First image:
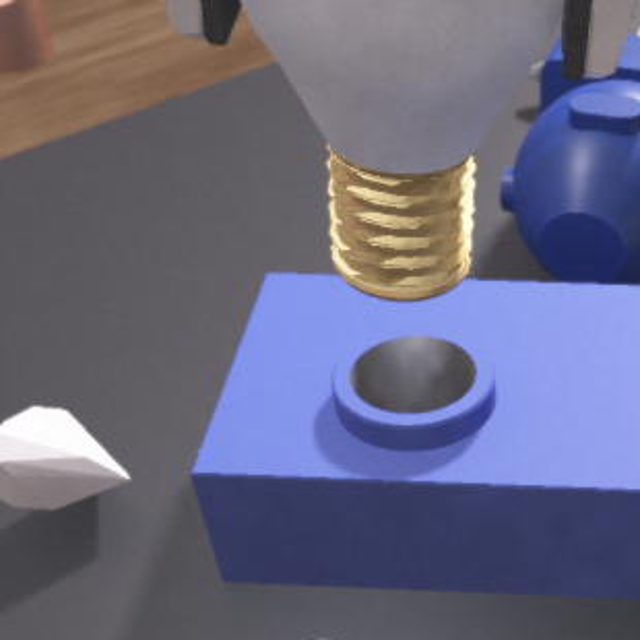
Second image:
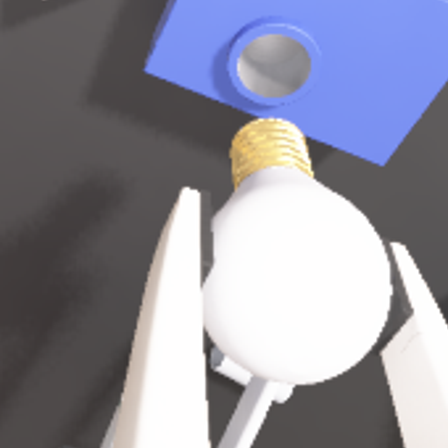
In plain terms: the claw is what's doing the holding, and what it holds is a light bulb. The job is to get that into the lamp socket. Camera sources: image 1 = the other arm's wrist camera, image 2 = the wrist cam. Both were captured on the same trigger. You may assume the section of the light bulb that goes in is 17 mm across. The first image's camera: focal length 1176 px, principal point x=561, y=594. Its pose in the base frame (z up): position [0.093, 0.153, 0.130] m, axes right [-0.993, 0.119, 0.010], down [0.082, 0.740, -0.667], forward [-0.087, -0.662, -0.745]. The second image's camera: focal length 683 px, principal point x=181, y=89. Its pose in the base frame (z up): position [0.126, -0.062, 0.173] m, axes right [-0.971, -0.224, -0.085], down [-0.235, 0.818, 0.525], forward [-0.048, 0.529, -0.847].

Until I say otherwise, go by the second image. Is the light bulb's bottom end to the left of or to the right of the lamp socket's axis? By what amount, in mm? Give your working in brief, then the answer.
Leading end at x=267, y=146, lamp socket at x=274, y=66
Gap along the axis ≈ 22.4 mm
Pushed straight in, it lands at x=265, y=93
Its miss has a component of 9.8 px to the left
Scale that way ≈ 4.06 px/mm
Offset = 9.8 / 4.06 = 2.4 mm
Answer: 2.4 mm left
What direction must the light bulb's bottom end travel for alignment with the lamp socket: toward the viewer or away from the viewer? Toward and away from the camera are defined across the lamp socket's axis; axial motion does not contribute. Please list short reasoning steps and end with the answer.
The second image: leading end at x=267, y=146, lamp socket at x=274, y=66
The first image: leading end at x=401, y=265, lamp socket at x=413, y=373
Let g be the gap along the axis, d the offset away from the second image's camera, and s the offset to the right in the second image
s ≈ -2.4 mm
In the second image it looks 17.6 mm out along the axis: 0.5 g + 0.87 d + 0.01 s = 17.6
In the first image it looks 13.1 mm out along the axis: 0.8 g - 0.58 d + 0.18 s = 13.1
Solving: g = 22.3 mm, d = 7.4 mm
Answer: toward
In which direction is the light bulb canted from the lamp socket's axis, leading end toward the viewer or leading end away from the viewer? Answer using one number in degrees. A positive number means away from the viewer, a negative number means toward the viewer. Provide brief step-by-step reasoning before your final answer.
If it were straight, the light bulb would be seen about 36° from end-on
It's seen about 39° from end-on
Its back end leans 39 - 36 = 3° away from the viewer, so its leading end points toward the viewer
Answer: -3
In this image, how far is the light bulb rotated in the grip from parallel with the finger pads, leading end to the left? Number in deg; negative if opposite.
0
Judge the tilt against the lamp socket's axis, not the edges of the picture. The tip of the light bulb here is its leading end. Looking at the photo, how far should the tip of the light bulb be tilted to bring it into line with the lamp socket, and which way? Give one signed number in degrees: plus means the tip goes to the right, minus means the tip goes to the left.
5°
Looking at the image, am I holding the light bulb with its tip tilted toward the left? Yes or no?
Yes
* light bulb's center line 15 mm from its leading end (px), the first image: x=401, y=151
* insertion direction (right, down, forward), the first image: [-0.01, 0.67, 0.74]
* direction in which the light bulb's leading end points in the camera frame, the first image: [-0.10, 0.66, 0.75]
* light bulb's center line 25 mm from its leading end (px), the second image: x=281, y=227
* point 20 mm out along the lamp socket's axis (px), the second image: x=276, y=111
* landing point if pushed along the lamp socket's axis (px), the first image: x=416, y=408
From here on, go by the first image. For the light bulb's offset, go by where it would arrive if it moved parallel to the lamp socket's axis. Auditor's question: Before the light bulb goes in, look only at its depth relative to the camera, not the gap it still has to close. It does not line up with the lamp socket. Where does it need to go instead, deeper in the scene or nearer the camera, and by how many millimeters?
Deeper in the scene, 7.8 mm
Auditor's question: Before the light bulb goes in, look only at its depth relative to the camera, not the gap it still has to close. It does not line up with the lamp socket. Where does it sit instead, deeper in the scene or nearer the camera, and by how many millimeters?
Nearer the camera, 7.8 mm
